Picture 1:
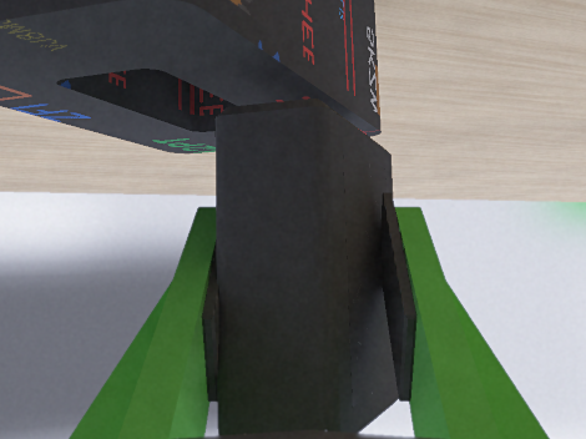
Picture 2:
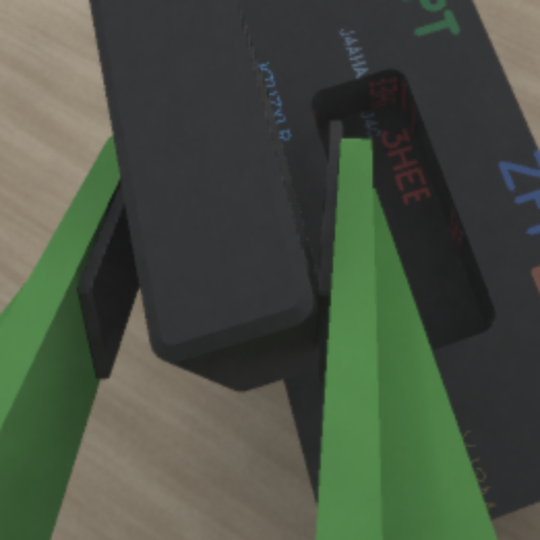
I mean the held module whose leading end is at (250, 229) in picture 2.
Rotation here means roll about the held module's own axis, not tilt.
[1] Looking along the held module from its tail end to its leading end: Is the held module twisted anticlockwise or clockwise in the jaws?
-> Anticlockwise
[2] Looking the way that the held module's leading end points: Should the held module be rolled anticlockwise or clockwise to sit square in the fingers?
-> Clockwise
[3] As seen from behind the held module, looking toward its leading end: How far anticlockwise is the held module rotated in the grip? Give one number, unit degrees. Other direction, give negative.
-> 17.3
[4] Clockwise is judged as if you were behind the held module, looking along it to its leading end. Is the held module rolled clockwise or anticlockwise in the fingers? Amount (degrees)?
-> 17.3° anticlockwise
